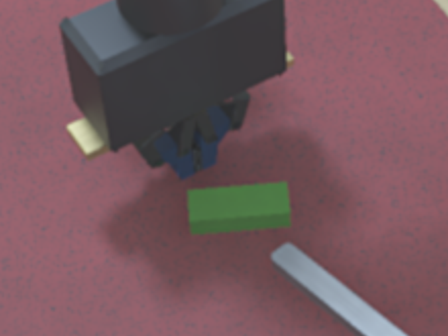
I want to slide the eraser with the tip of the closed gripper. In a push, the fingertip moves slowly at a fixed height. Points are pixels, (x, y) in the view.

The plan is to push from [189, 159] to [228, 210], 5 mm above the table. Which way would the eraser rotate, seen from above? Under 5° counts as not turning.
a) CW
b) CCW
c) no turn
b
